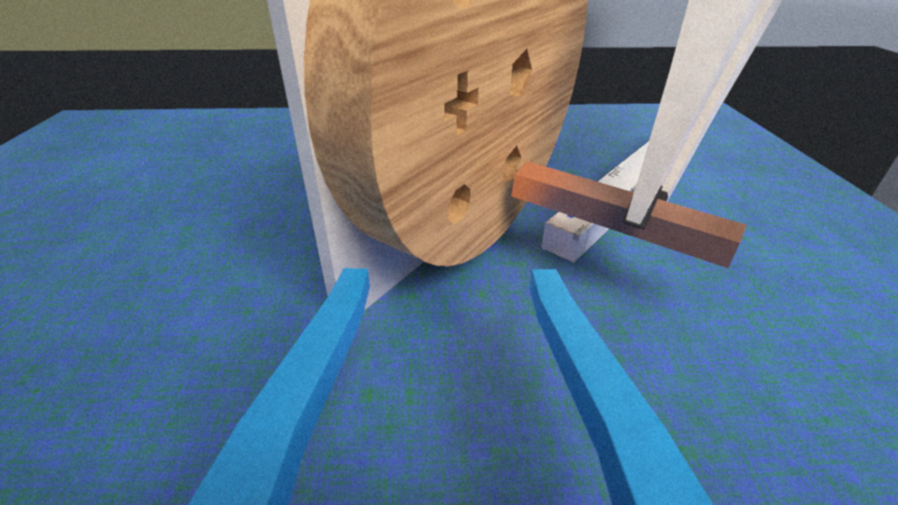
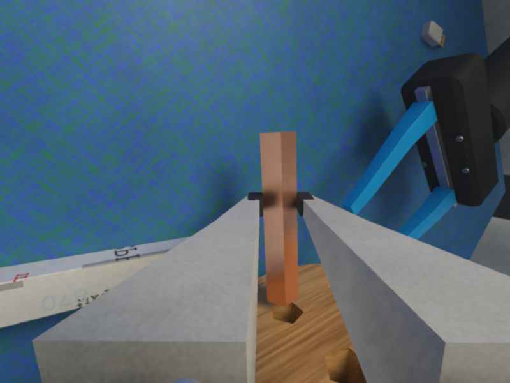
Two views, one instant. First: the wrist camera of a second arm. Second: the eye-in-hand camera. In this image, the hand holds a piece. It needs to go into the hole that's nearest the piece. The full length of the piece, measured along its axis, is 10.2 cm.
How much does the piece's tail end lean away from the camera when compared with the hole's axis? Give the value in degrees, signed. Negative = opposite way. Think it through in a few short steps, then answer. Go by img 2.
If it were straight, the piece would be seen about 54° from end-on
It's seen about 54° from end-on
Its tail end leans 54 - 54 = 0°
So: 0

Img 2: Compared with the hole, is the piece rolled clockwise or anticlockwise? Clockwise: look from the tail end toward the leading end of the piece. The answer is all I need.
clockwise

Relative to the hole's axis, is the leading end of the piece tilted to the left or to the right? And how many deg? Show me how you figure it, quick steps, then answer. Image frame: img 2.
Leading end at (281, 296)
50 mm back along its center line: (279, 222)
If it were straight, that would be at (279, 222)
The difference has a component of 0.0 px to the right
At about 1.69 px/mm, that's 0.0 / 1.69 = 0.0 mm
Its tail end leans asin(0.0 / 50) = 0° that way
So: 0°

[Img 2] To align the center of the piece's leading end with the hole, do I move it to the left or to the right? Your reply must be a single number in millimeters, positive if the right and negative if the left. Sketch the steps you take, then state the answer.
Leading end at (281, 296), hole at (286, 311)
Gap along the axis ≈ 6.5 mm
Pushed straight in, it lands at (282, 305)
Its miss has a component of 4.4 px to the left
Scale that way ≈ 1.59 px/mm
Offset = 4.4 / 1.59 = 2.8 mm
So: +2.8

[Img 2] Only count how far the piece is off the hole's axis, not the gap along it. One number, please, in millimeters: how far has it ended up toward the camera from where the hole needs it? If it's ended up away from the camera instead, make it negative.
-6.1 mm
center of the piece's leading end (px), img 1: (520, 180)
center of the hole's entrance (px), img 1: (512, 165)
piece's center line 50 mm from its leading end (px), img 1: (614, 210)
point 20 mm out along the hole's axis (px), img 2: (285, 282)
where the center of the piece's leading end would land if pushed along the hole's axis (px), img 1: (509, 177)
